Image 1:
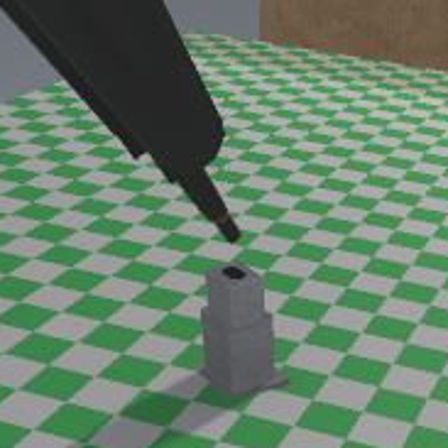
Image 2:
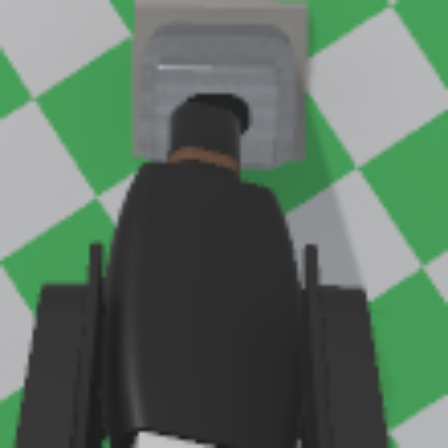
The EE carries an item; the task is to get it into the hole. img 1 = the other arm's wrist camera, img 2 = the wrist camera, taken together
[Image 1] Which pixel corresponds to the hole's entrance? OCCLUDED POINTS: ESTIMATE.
(233, 273)
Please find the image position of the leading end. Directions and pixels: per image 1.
(232, 234)
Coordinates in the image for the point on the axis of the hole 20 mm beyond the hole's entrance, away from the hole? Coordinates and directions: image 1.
(229, 198)
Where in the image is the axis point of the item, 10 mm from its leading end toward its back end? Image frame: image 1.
(213, 206)
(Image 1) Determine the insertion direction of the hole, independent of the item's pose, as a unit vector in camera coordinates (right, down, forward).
[-0.02, 0.84, 0.55]
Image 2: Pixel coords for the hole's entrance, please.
(215, 116)
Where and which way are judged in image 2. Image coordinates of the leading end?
(204, 121)
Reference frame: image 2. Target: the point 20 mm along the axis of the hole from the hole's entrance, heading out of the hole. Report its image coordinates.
(211, 146)
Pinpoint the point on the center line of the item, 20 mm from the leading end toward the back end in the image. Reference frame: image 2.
(203, 266)
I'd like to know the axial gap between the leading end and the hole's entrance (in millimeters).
10.1 mm
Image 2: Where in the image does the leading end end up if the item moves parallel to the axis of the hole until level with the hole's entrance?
(206, 108)
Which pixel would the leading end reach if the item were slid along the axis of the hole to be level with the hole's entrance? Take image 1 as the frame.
(234, 270)
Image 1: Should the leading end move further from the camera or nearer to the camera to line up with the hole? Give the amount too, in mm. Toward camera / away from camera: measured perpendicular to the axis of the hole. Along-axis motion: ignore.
Nearer, 1.2 mm
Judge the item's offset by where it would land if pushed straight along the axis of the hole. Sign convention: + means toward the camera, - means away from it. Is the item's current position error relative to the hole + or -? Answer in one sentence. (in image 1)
The error is -.
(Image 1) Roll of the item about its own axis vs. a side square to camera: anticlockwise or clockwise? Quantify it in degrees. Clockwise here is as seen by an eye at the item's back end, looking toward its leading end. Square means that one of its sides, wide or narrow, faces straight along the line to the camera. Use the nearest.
Can't tell exactly from this view: somewhere between 21 degrees clockwise and 21 degrees anticlockwise. A closer look or another angle would help.
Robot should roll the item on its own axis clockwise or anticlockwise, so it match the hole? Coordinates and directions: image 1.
anticlockwise
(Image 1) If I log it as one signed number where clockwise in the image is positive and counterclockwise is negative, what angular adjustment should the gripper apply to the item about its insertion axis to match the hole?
-16°
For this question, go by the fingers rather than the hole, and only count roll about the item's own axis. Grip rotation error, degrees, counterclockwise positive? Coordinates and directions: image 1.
-16°
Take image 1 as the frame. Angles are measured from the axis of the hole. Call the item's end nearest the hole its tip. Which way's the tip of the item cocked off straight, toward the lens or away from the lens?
Away
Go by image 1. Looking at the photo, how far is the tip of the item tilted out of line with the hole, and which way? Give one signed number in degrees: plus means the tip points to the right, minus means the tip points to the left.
24°
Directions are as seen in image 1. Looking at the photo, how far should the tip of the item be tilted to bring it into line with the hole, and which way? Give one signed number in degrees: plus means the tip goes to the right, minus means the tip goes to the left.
-24°
